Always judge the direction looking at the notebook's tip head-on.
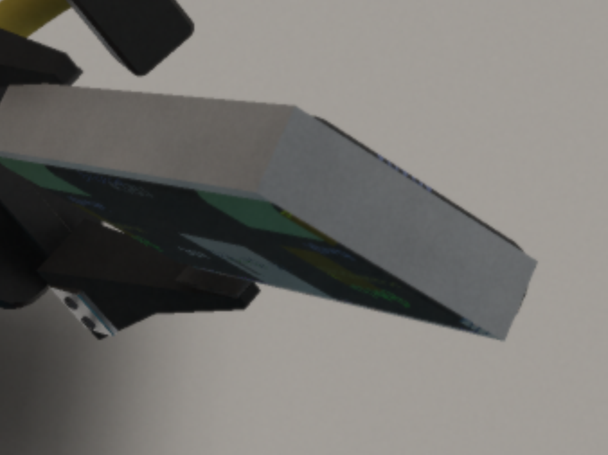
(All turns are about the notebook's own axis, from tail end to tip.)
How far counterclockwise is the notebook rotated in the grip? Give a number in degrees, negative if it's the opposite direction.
+19

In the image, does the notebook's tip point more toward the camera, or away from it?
Toward
